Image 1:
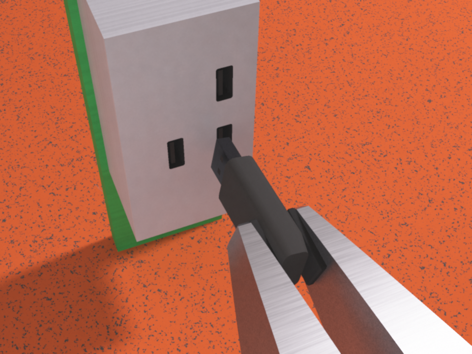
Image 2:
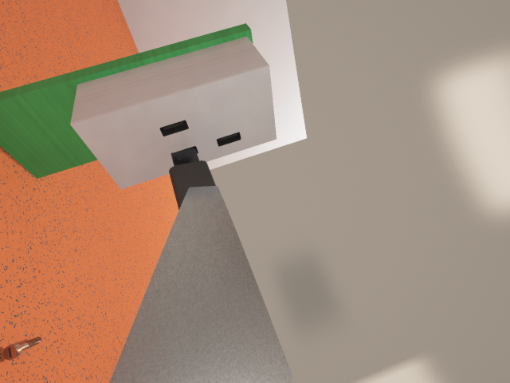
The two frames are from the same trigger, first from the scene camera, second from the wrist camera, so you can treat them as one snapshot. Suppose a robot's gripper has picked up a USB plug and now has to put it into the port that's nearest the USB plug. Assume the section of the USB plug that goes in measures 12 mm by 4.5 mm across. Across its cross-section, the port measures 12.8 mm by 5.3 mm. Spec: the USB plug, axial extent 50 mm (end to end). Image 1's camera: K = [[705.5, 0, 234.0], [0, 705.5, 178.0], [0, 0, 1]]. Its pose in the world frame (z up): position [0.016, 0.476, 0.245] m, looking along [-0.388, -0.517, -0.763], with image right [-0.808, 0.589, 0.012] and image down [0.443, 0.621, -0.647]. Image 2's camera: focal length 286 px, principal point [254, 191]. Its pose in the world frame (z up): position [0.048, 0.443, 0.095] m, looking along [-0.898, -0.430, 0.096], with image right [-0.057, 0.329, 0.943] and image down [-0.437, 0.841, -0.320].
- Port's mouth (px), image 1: [224, 139]
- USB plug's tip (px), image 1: [219, 152]
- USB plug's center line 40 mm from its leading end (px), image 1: [275, 244]
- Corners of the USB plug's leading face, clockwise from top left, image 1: [216, 138], [229, 136], [223, 165], [210, 167]
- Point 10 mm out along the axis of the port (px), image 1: [236, 161]
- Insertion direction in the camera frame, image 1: [-0.38, -0.71, 0.59]
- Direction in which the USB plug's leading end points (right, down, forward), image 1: [-0.40, -0.67, 0.63]
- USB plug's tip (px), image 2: [183, 153]
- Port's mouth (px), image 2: [185, 153]
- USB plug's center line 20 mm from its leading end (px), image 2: [192, 181]
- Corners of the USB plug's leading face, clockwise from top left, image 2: [170, 152], [195, 148], [195, 155], [172, 159]
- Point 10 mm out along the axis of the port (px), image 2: [188, 165]
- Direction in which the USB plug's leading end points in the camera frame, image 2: [-0.36, -0.71, 0.61]
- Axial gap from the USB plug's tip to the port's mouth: 3.9 mm
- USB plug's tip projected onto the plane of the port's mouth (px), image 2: [182, 149]
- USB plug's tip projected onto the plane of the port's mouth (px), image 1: [215, 143]

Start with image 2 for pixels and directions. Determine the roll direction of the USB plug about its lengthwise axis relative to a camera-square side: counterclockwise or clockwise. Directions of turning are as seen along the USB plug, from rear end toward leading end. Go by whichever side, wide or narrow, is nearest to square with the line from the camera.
Clockwise

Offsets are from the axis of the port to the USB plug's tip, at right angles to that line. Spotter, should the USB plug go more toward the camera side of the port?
No

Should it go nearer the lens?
No

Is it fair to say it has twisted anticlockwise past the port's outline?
No

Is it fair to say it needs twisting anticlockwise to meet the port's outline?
Yes

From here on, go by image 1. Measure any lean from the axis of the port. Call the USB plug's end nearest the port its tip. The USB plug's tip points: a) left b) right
a

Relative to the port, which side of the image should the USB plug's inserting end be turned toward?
Right
